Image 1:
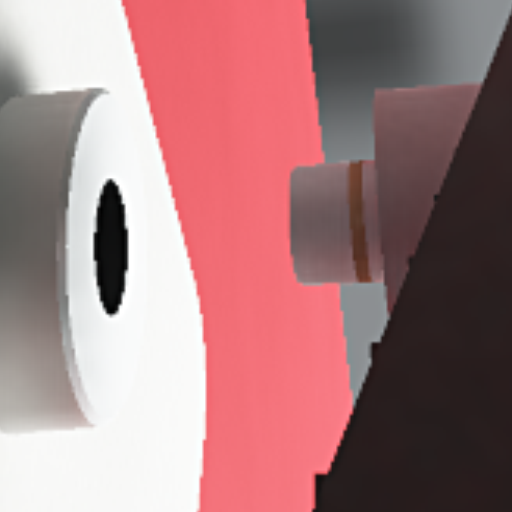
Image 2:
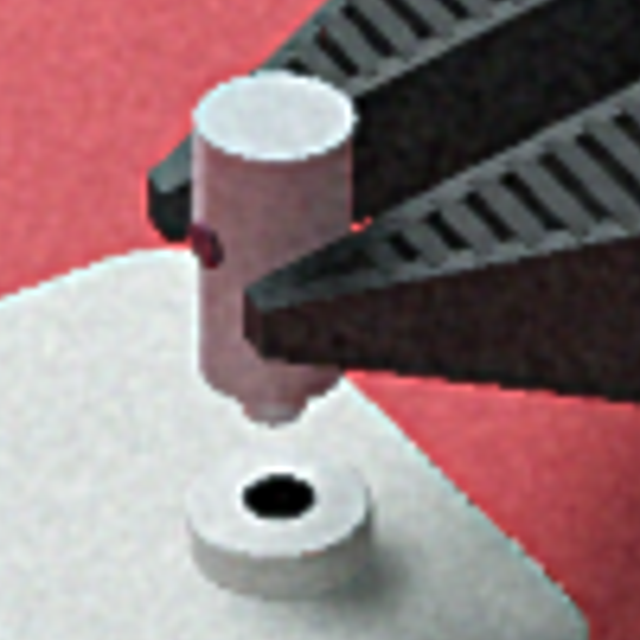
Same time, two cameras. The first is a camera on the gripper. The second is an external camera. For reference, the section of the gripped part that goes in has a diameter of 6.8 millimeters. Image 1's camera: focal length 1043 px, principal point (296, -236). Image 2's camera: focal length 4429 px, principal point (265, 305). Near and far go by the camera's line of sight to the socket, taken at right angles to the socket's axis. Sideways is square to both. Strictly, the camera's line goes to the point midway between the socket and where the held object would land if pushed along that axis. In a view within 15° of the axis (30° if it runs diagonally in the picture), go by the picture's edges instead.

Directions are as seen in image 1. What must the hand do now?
It's lined up and straight, so slide it straight in.
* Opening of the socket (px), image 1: (112, 246)
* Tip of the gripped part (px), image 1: (296, 224)
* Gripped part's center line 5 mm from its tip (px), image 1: (376, 219)
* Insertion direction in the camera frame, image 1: [-0.99, 0.12, 0.07]
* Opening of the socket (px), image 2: (279, 497)
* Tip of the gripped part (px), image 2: (272, 408)
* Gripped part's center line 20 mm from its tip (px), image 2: (273, 242)
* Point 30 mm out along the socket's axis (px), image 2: (270, 257)
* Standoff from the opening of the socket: 11.6 mm
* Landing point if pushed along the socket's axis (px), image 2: (276, 498)
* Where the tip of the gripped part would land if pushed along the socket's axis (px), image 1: (112, 241)
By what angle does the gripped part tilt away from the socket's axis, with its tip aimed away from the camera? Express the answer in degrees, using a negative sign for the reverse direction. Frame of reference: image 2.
-1
